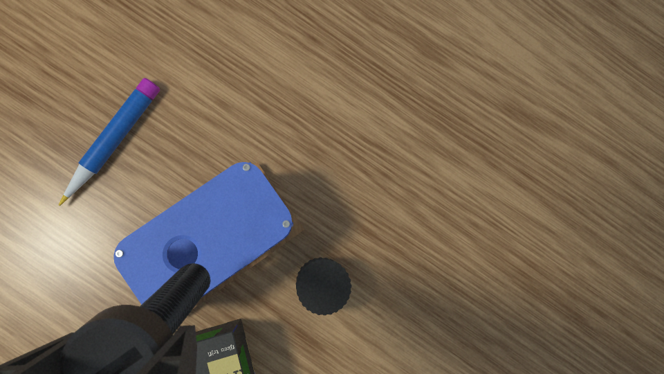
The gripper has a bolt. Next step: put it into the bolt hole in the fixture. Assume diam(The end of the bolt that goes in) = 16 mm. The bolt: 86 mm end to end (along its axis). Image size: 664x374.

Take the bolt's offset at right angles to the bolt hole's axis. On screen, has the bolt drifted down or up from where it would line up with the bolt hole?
Down
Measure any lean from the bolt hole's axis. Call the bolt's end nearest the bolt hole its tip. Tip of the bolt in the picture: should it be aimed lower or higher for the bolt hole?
lower
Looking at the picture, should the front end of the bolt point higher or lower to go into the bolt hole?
lower
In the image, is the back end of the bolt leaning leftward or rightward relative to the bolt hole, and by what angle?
Leftward, 4°
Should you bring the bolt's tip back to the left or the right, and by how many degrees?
The left, 4°
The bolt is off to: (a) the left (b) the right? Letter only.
b
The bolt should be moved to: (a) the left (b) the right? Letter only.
a
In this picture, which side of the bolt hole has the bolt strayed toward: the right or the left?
It has strayed toward the right.
